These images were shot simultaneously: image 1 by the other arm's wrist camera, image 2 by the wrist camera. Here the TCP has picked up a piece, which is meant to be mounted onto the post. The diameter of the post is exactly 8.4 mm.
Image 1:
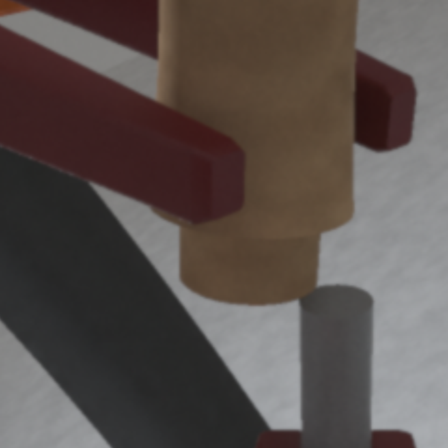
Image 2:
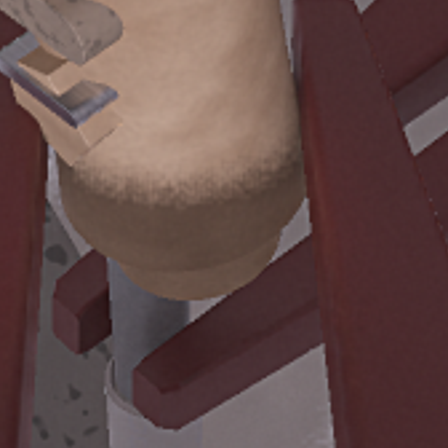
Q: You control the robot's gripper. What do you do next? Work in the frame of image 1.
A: Tilt the piece's rear end 4° left and 5° closer to the camera, pivoting on its leading end. Move the piece 9.8 mm right and 3.0 mm closer to the camera. Then push it straight on.
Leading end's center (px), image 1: [248, 280]
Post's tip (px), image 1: [336, 300]
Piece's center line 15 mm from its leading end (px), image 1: [253, 148]
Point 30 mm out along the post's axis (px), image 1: [337, 26]
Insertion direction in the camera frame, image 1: [0.00, 0.84, 0.55]
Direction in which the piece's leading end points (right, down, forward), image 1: [-0.07, 0.88, 0.47]
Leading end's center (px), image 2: [197, 233]
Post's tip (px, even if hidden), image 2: [144, 170]
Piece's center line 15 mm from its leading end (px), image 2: [176, 122]
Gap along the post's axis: 1.3 mm
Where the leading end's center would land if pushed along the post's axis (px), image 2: [197, 242]
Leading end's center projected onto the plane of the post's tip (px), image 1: [249, 290]
